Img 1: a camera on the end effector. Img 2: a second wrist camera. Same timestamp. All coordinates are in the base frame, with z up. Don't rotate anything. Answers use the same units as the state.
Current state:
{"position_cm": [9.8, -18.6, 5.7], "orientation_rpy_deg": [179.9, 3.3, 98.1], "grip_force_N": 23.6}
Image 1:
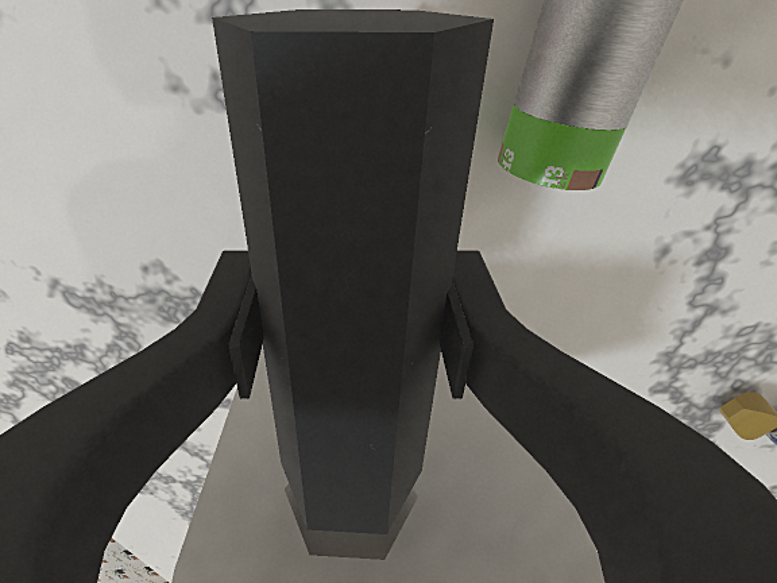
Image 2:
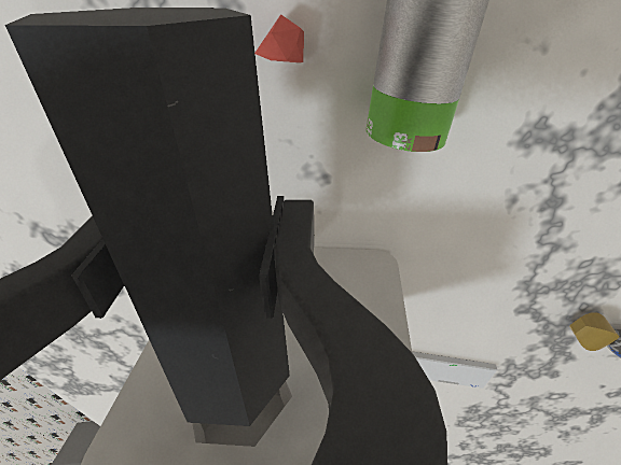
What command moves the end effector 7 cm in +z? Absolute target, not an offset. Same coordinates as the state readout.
[9.8, -18.6, 12.7]
